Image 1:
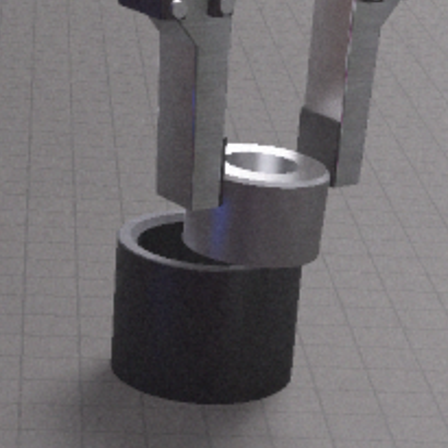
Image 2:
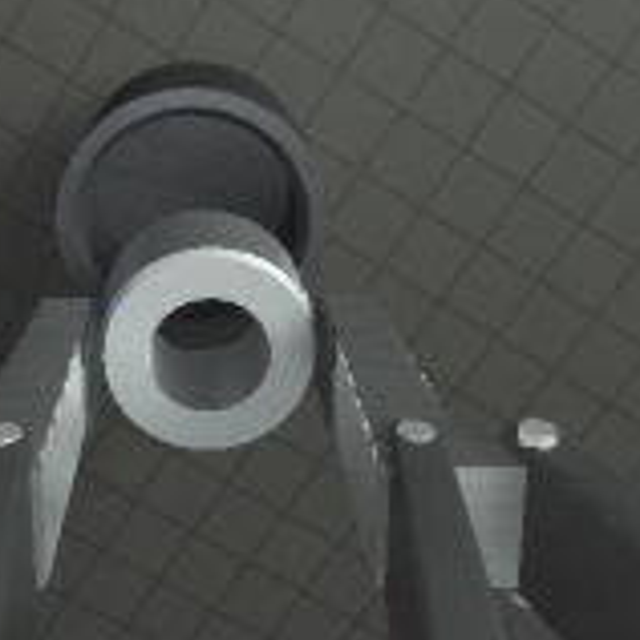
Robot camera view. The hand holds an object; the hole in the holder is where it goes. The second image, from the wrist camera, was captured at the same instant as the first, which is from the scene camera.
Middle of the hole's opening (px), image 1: [210, 238]
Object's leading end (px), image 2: [203, 304]
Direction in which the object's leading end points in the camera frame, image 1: [-0.11, 0.89, 0.44]
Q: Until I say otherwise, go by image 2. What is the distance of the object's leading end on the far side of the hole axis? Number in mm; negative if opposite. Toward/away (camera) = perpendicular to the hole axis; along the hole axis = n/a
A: 15.9
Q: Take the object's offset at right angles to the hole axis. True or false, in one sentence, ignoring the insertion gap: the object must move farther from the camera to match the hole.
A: False, it must not move farther from the camera.
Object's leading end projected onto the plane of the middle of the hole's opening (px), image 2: [203, 299]
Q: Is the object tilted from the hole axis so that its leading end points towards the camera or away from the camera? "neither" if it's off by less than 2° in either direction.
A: neither
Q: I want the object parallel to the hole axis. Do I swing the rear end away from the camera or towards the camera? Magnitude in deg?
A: 1° towards
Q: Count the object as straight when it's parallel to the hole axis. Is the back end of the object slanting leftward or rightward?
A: It slants rightward.
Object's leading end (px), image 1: [250, 244]
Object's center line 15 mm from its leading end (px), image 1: [257, 194]
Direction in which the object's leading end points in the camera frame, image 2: [-0.04, -0.26, 0.96]
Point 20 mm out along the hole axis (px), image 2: [190, 255]
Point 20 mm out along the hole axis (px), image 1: [215, 172]
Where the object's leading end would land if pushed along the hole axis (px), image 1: [249, 253]
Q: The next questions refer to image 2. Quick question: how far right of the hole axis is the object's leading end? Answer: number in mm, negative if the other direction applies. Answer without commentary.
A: 2.7
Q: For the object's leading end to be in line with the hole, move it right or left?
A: Left
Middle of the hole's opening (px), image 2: [191, 223]
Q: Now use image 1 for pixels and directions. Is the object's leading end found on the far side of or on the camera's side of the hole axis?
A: Camera's side
